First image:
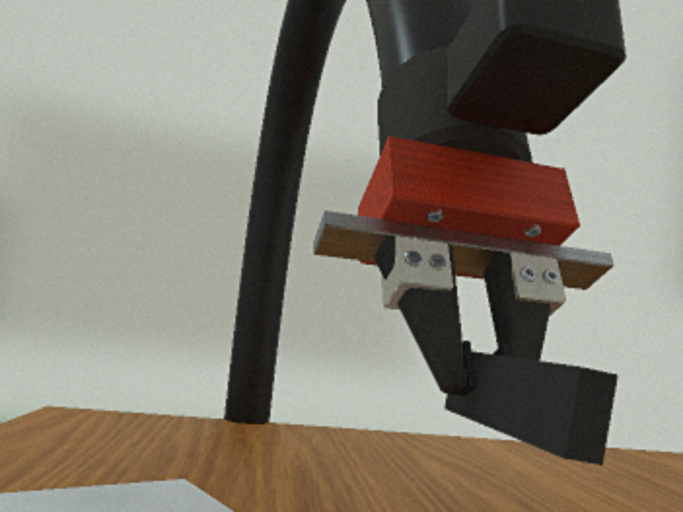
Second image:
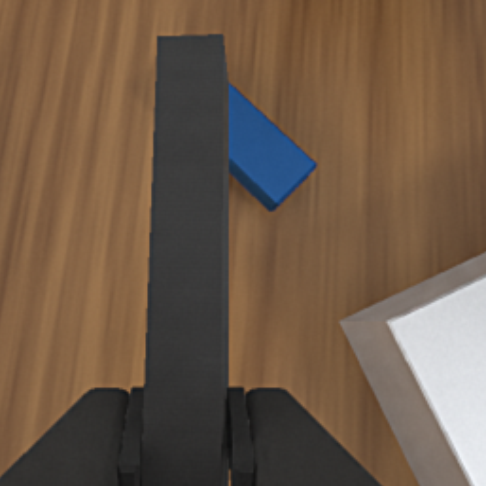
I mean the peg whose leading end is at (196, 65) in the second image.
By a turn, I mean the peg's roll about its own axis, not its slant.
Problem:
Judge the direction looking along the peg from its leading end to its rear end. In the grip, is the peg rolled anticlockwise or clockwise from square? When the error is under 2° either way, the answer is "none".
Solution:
Clockwise
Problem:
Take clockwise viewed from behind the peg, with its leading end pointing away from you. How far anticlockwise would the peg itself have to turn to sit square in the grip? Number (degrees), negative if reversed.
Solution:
-6
